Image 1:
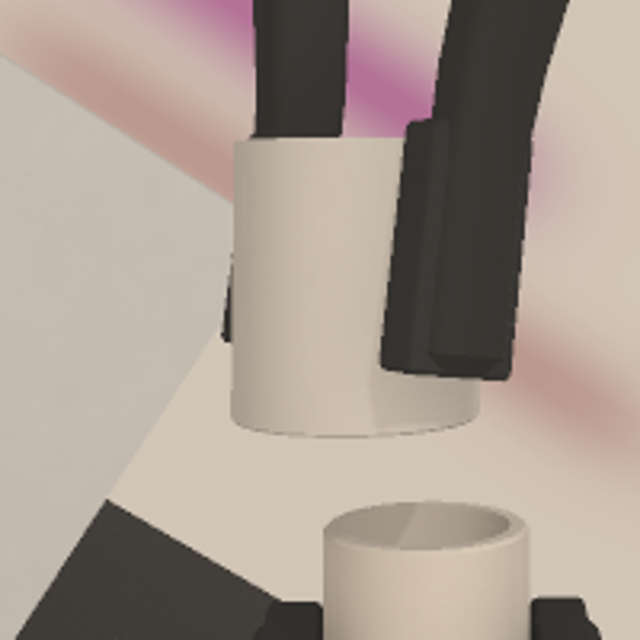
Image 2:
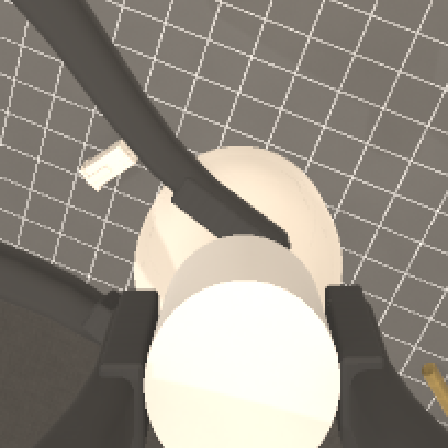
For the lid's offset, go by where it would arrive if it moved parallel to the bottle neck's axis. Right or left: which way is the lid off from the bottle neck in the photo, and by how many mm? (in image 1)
Left, 6.9 mm

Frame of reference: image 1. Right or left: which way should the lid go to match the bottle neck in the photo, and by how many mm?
Right, 6.9 mm

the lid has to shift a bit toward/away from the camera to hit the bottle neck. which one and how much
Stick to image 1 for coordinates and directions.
away, 4.0 mm

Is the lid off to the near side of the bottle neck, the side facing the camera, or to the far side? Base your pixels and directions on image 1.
near
